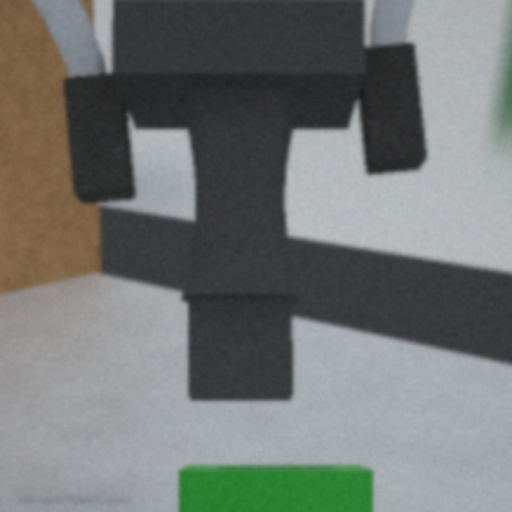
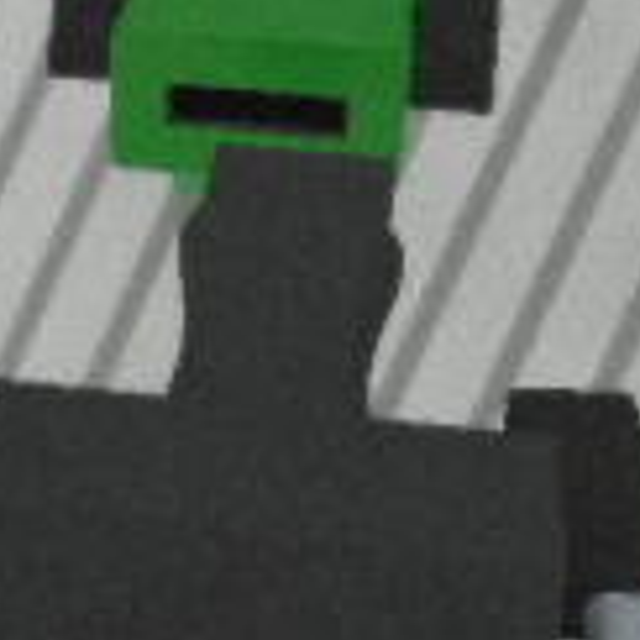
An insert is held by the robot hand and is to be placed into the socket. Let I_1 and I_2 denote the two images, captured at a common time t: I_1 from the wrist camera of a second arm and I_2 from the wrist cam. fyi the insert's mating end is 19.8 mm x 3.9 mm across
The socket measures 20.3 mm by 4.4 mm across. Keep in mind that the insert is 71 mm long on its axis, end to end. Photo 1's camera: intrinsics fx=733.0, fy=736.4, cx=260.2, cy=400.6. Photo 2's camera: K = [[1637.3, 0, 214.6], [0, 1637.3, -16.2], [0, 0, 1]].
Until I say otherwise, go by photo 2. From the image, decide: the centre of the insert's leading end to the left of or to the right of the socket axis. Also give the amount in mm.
6.4 mm right
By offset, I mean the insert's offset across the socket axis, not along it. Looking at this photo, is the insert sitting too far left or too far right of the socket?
It's sitting too far right.
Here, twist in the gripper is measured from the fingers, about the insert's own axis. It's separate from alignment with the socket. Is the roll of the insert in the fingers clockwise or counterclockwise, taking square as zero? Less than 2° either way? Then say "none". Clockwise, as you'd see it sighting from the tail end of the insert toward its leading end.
none
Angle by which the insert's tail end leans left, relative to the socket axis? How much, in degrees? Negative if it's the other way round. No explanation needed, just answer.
0
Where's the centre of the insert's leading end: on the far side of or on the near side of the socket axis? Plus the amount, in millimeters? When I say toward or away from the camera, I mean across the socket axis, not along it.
1.6 mm to the near side
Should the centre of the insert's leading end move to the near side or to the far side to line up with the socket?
Far side
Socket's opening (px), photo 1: x=275, y=467
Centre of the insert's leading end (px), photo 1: x=240, y=401
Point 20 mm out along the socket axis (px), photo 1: x=275, y=362
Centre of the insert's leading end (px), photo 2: x=304, y=164
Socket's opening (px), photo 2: x=256, y=111
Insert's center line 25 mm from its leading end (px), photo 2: x=285, y=293
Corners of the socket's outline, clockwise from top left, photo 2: x=172, y=87, x=343, y=102, x=341, y=135, x=171, y=120
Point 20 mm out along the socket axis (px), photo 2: x=237, y=199
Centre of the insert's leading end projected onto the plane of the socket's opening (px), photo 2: x=312, y=110
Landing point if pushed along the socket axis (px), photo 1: x=240, y=467
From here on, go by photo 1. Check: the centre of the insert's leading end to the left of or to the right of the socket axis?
Left
